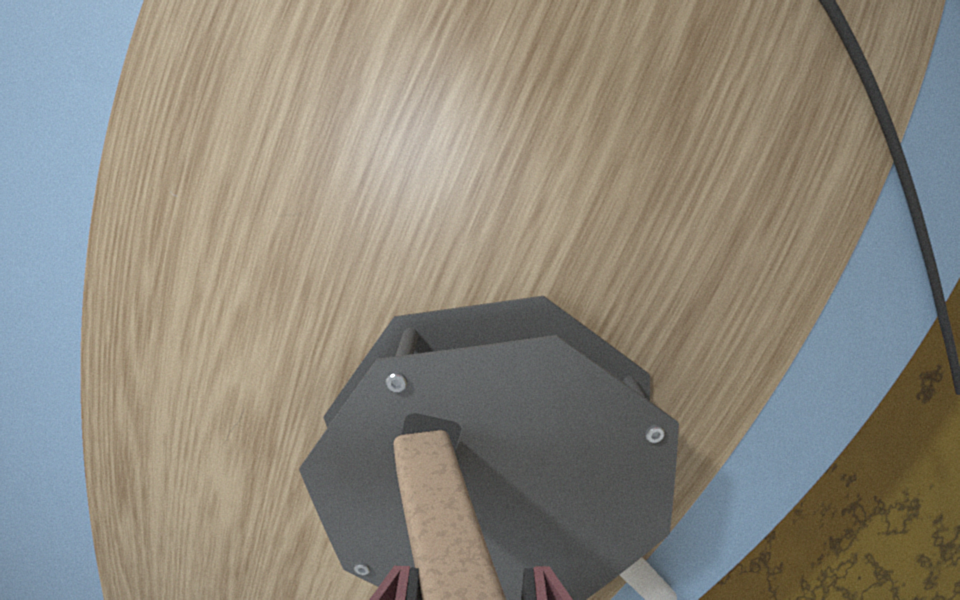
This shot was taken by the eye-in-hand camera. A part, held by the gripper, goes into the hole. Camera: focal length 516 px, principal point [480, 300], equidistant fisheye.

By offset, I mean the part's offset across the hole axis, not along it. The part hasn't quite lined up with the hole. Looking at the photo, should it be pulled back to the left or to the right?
It should be pulled back to the right.

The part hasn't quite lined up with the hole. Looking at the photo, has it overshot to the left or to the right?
It has overshot to the left.

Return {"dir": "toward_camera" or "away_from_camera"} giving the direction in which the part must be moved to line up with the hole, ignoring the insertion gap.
{"dir": "toward_camera"}

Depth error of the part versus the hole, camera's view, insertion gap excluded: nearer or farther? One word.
farther

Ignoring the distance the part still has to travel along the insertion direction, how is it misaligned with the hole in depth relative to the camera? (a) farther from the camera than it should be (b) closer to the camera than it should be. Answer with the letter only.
a

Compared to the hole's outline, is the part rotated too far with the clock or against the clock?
against

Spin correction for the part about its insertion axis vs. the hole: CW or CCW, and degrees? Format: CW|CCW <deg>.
CW 14

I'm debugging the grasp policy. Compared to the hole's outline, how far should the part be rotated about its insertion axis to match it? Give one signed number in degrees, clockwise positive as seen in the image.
14°

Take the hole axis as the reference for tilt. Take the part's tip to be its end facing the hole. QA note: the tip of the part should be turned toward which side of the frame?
Right

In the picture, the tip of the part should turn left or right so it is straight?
right
